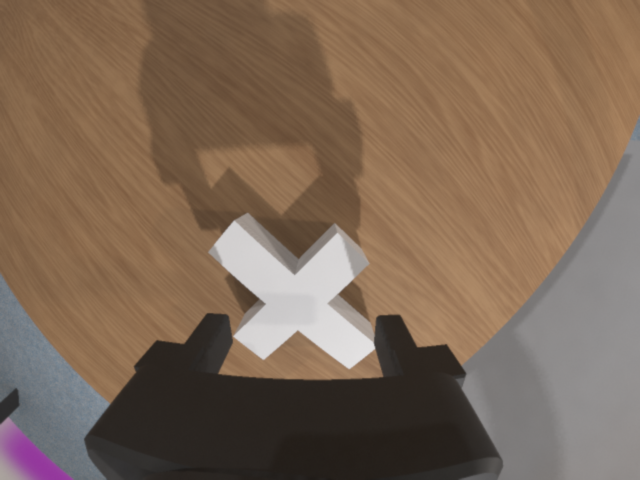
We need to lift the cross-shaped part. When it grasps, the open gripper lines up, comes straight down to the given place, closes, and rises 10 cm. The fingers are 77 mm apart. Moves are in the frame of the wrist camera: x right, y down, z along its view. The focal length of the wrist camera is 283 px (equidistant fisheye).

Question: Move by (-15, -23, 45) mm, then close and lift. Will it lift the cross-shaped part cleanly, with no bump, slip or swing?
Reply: No.

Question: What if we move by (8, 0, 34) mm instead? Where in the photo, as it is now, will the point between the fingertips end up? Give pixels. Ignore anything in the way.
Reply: (318, 314)

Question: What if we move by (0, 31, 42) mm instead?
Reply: (306, 353)

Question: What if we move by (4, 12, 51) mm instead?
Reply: (312, 323)

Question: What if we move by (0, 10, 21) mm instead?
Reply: (304, 334)

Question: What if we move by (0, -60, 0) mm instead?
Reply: (301, 215)

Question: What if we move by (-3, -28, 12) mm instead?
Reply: (297, 275)

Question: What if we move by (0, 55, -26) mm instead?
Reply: (301, 442)

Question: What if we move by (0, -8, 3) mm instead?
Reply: (302, 314)
